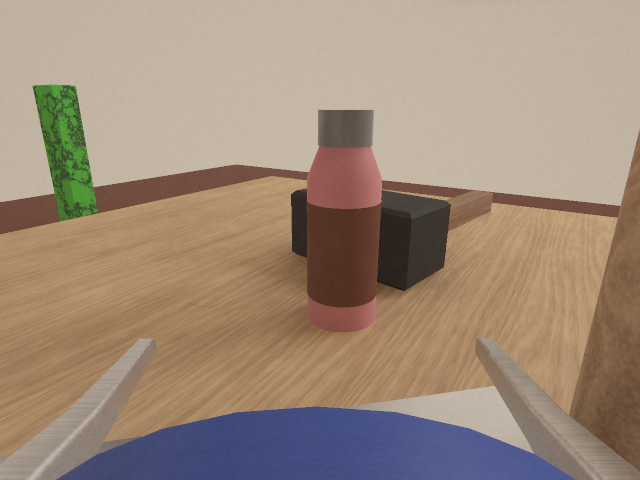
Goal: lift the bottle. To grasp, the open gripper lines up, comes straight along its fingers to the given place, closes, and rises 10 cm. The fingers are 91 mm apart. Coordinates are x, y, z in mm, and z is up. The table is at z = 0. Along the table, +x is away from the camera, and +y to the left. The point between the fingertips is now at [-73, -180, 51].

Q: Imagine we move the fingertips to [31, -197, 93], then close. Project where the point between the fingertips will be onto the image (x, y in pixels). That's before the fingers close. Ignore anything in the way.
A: [352, 154]

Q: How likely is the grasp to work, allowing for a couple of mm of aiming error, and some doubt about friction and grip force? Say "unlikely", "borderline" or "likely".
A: borderline
